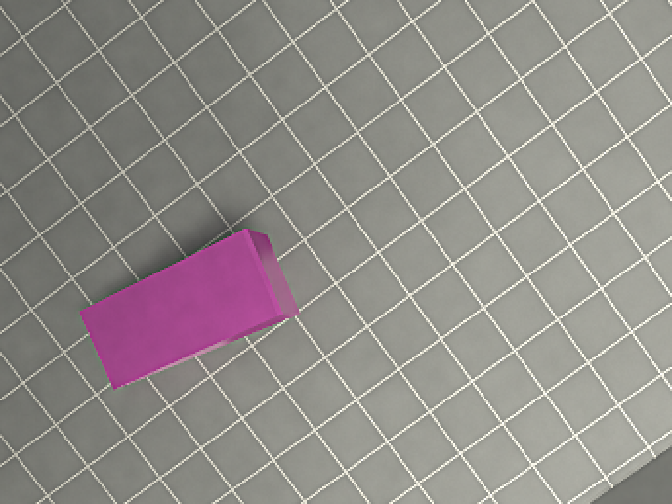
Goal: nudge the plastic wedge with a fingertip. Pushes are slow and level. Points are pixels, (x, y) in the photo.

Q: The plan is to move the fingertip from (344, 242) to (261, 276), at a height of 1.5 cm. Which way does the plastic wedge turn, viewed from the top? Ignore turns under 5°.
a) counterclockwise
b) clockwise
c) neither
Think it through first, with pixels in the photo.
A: In the photo, it goes mostly left.
The center of mass is at (207, 302). Projected to the push's height, it's at (201, 302).
The push's line passes through the center of mass.
Pushing left, through the center of mass, slides it with almost no turn.
Answer: c
